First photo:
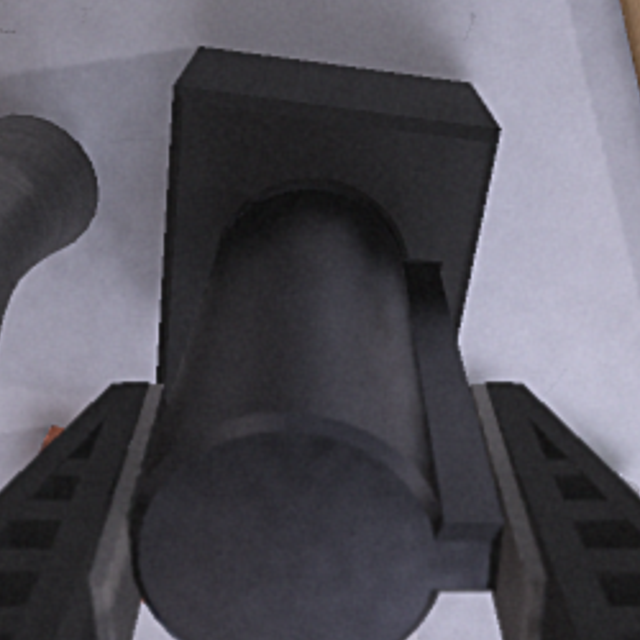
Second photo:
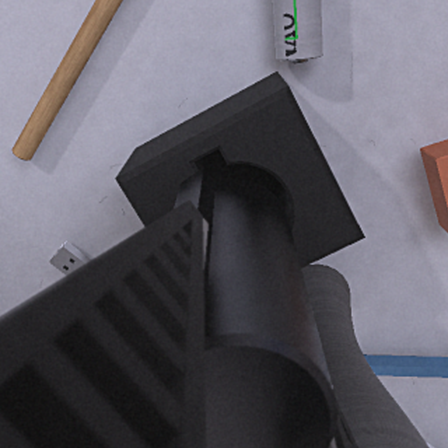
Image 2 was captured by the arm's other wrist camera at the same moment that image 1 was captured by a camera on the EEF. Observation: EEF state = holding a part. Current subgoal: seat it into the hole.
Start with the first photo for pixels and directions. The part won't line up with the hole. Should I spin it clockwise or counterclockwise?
Spin it 7° clockwise.
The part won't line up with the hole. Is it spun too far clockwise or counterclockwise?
It's spun 7° too far counterclockwise.
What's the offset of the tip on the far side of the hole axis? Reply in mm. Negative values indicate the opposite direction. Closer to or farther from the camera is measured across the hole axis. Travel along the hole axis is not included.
-1.7
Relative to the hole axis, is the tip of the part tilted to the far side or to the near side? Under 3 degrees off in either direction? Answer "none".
none
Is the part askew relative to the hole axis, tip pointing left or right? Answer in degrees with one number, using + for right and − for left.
1
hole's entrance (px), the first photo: (311, 275)
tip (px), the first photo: (309, 282)
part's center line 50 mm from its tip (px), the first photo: (297, 437)
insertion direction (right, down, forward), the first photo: [0.01, -0.49, 0.87]
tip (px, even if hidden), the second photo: (235, 229)
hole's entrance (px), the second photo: (239, 215)
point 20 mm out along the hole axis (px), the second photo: (240, 242)
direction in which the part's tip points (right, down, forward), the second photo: [0.02, -0.32, 0.95]
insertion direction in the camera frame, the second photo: [0.02, -0.30, 0.95]
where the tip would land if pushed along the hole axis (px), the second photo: (234, 219)
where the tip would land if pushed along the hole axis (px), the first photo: (309, 265)
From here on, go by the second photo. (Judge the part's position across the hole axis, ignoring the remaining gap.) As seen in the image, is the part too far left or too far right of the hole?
Too far left
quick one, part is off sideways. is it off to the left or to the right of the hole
to the left
